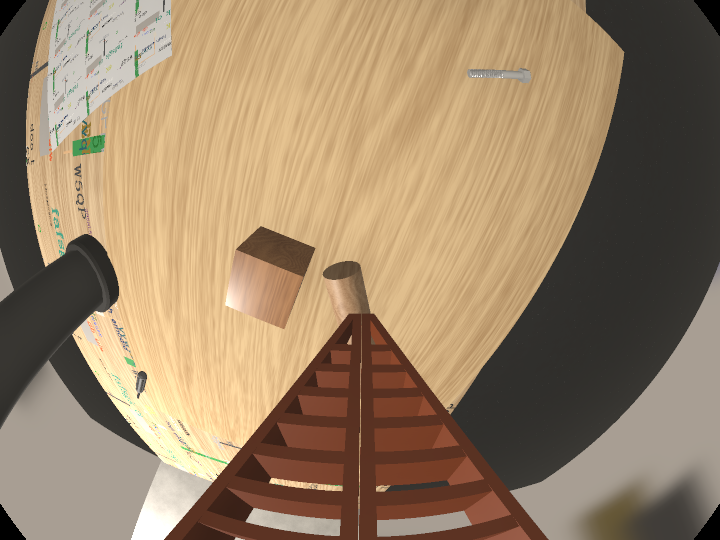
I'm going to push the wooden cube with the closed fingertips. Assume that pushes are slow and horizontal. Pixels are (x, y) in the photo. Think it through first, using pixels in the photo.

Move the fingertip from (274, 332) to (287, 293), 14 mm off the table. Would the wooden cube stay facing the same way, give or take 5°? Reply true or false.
Center of mass: (270, 275)
Looking along the push, its line passes 14 mm right of the center of mass.
Pushing on the right turns it counterclockwise.
Answer: false
